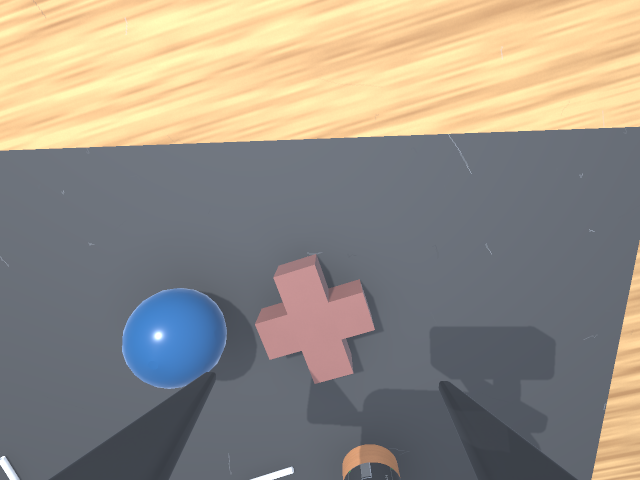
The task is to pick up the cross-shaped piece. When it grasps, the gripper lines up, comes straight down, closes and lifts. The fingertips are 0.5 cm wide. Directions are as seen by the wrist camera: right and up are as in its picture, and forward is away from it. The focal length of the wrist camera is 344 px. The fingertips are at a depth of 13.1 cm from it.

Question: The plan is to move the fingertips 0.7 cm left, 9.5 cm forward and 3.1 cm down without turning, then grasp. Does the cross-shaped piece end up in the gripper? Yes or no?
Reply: No

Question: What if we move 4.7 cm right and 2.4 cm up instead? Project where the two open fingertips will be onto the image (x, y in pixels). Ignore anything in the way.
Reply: (338, 313) and (563, 320)

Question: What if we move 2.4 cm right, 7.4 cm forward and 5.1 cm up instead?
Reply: (293, 242) and (436, 246)
